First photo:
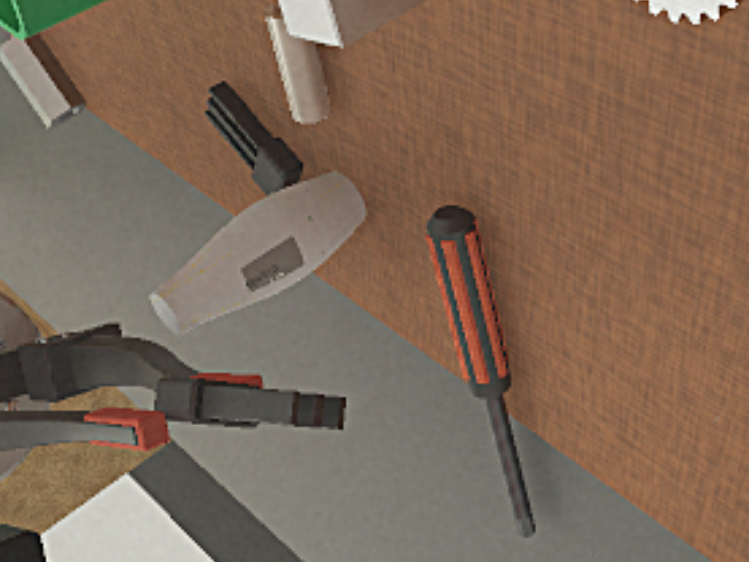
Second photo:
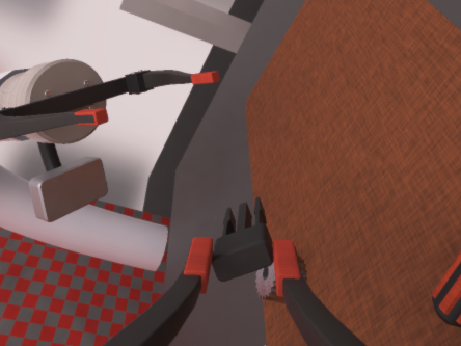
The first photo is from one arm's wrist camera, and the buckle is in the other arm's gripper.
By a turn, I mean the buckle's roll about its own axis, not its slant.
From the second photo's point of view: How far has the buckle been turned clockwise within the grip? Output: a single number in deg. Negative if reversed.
-21.8

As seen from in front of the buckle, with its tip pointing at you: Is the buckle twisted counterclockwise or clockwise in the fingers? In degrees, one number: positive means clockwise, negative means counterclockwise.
21.8
